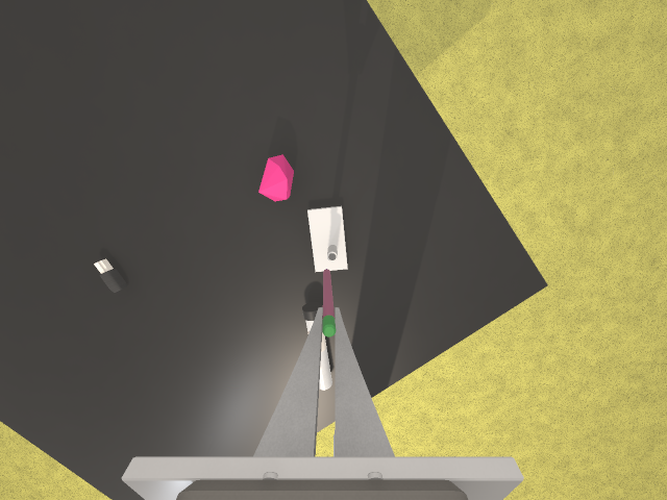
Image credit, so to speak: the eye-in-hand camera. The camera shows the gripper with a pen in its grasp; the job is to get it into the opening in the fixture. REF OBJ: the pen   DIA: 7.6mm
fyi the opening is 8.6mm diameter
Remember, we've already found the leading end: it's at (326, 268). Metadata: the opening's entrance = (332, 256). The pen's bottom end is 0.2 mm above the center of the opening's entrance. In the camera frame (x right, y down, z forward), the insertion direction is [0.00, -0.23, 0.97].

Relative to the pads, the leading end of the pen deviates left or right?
Left

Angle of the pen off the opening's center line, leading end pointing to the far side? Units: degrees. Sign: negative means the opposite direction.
5.4

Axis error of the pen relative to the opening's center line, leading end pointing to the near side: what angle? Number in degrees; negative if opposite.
-5.4

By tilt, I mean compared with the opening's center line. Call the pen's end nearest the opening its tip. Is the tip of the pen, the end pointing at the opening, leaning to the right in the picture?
No

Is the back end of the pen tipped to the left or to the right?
right

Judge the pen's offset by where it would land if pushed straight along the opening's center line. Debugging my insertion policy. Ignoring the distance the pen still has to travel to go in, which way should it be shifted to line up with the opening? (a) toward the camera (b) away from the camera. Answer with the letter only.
a

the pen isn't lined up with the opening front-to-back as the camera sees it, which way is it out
back, away from the camera
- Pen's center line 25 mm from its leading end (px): (326, 275)
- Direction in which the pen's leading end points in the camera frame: [-0.05, -0.14, 0.99]
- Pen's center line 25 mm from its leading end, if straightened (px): (325, 277)
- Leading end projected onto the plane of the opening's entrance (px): (326, 268)
